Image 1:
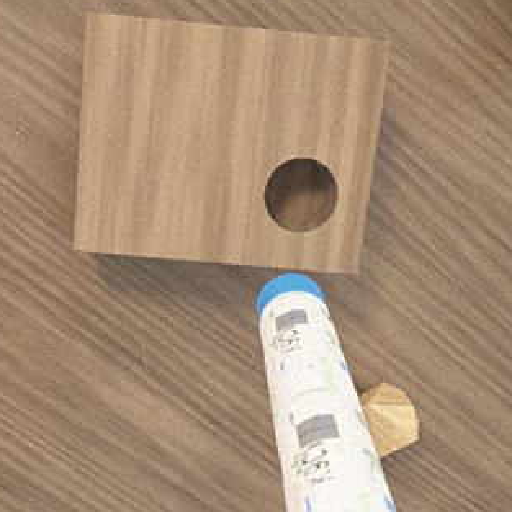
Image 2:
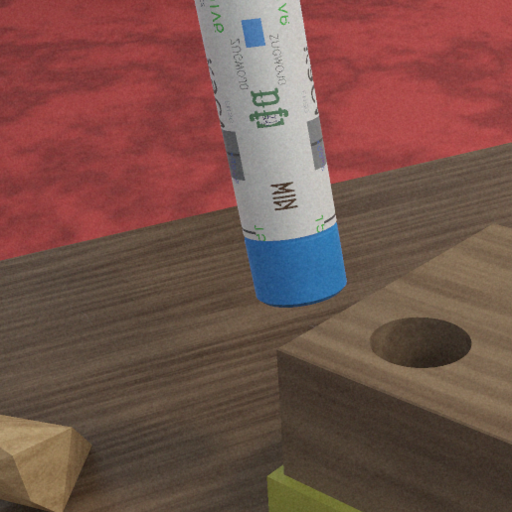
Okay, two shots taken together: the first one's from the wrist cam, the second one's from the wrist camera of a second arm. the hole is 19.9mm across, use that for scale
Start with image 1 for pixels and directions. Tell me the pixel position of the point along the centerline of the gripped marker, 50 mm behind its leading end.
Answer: [310, 386]
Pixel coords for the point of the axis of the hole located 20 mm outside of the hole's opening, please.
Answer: [311, 201]
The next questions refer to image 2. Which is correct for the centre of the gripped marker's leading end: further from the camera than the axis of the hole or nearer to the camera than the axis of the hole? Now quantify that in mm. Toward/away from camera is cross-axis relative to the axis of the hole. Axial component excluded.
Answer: Further, 18 mm
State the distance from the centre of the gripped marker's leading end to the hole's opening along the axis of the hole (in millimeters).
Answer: 2 mm
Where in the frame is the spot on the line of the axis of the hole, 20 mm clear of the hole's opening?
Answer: [423, 247]
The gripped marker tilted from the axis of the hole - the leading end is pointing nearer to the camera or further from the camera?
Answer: Nearer
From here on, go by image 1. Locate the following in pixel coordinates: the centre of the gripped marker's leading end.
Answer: [290, 304]
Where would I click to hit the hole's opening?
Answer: [301, 195]
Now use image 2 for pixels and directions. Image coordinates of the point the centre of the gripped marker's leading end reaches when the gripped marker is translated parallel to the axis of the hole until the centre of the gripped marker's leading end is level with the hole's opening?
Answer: [302, 299]
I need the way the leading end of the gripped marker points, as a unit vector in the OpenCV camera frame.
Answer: [0.09, 0.91, 0.39]
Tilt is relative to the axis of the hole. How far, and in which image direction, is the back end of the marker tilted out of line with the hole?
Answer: 8° to the left
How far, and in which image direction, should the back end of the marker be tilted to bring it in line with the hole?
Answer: 8° to the right
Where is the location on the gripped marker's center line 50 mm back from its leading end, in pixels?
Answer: [255, 42]
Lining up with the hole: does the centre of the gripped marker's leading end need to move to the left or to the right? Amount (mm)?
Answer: Right, 23 mm
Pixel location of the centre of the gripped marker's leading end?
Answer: [302, 292]
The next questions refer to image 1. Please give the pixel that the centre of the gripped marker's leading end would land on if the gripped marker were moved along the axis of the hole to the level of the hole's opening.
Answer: [289, 303]
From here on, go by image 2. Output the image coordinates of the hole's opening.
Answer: [420, 341]
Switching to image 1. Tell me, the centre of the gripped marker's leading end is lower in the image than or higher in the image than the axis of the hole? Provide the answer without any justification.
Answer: Lower
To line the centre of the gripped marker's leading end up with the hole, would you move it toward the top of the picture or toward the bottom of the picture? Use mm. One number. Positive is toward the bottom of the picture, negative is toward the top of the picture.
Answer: -29
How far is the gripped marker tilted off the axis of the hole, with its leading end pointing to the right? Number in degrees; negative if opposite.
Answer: 1
